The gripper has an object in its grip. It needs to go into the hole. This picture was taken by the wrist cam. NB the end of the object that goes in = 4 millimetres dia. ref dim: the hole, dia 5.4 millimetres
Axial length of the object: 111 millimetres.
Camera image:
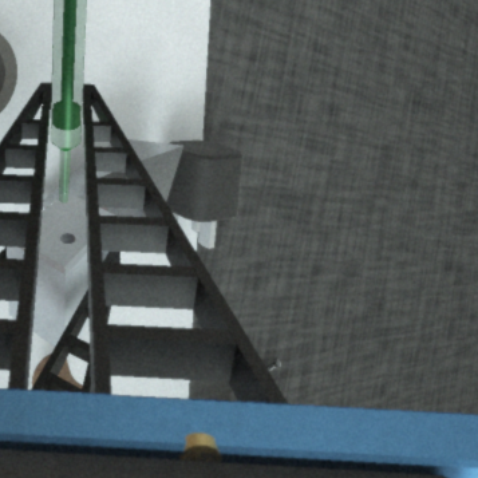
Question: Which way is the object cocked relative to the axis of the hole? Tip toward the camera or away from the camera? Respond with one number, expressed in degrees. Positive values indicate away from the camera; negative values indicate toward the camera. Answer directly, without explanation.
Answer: 0
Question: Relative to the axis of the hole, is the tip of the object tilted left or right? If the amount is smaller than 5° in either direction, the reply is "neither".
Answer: neither
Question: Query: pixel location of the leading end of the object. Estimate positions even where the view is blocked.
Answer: (63,199)
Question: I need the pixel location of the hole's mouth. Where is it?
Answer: (67,238)
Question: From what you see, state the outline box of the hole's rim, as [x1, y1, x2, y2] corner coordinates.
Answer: [60, 233, 75, 244]
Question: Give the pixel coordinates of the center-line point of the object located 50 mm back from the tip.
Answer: (68,62)
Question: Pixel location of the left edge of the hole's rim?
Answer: (60,238)
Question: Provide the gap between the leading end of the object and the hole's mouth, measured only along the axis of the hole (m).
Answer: 0.0163 m
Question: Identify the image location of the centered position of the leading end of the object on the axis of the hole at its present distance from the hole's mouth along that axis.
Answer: (68,198)
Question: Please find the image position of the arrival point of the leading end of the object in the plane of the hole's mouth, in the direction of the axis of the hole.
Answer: (63,240)
